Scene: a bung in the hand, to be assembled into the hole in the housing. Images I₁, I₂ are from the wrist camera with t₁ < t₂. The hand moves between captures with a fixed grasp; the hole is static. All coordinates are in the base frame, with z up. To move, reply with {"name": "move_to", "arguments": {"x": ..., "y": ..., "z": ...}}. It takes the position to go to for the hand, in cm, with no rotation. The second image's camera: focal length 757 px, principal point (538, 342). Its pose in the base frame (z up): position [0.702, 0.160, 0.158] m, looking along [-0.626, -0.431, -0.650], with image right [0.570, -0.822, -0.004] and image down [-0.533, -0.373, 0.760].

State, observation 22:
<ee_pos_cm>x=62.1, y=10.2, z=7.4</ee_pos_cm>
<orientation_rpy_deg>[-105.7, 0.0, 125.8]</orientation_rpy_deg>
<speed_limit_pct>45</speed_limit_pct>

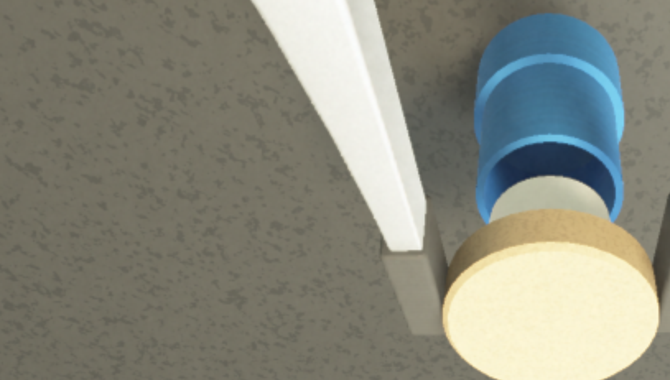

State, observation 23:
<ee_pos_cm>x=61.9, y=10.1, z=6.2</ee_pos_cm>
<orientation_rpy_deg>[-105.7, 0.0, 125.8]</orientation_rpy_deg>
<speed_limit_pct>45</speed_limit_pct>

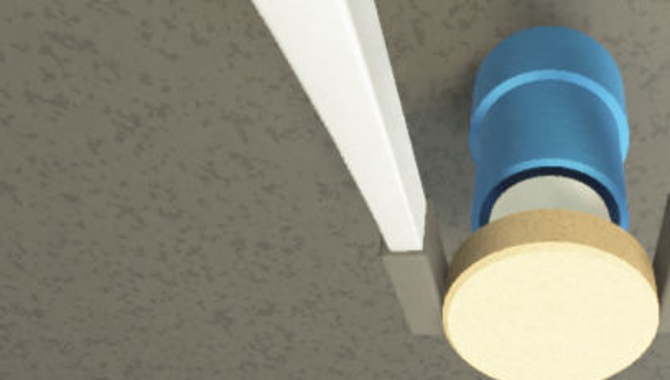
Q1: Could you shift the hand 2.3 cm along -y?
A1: {"name": "move_to", "arguments": {"x": 61.9, "y": 7.8, "z": 6.2}}
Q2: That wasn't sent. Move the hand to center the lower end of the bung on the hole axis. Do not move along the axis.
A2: {"name": "move_to", "arguments": {"x": 61.9, "y": 10.1, "z": 6.2}}
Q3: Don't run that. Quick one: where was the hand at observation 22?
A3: x=62.1, y=10.2, z=7.4
